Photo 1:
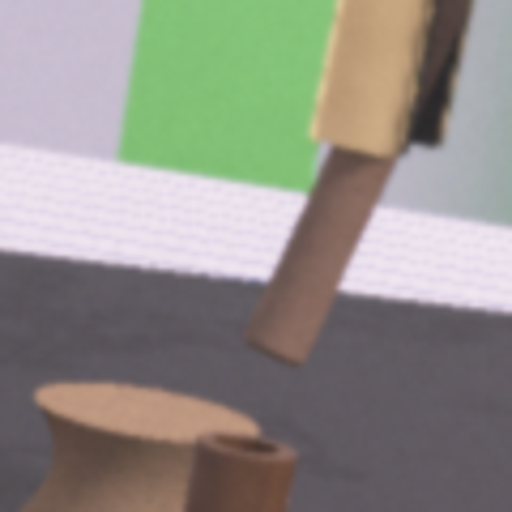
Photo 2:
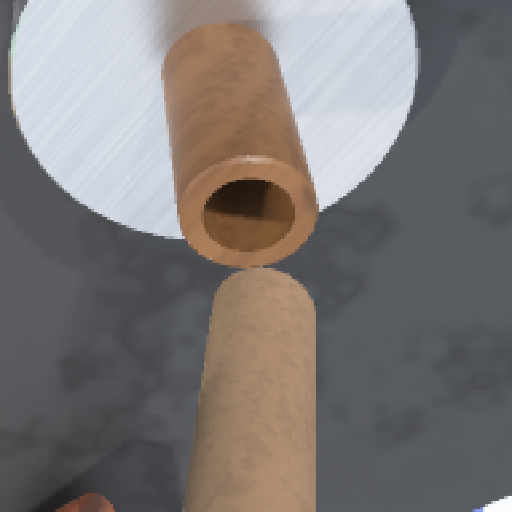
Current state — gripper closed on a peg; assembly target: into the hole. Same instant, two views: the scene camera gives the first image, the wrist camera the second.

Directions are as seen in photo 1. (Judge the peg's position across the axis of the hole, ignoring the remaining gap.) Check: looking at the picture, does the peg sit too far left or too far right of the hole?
Too far right

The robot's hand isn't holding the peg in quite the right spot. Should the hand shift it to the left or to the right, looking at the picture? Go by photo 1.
It should shift it to the left.

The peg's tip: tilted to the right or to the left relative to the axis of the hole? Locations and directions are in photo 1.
left

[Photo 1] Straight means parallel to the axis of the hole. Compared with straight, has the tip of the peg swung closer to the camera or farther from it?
closer
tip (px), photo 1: [270, 356]
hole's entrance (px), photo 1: [246, 444]
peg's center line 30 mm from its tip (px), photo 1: [352, 179]
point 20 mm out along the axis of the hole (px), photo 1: [267, 320]
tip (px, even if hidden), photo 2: [264, 307]
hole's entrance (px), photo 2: [248, 215]
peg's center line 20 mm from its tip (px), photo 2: [254, 449]
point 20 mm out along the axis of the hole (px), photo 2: [278, 363]
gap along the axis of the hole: 14.4 mm
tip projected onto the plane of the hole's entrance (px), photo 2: [244, 206]
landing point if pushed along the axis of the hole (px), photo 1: [255, 446]

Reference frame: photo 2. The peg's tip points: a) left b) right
b

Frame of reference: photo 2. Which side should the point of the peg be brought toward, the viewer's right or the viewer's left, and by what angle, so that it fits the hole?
The viewer's left, 9°

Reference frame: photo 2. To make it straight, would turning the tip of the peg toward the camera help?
Yes

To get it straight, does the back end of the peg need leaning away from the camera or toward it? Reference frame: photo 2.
Away from the camera
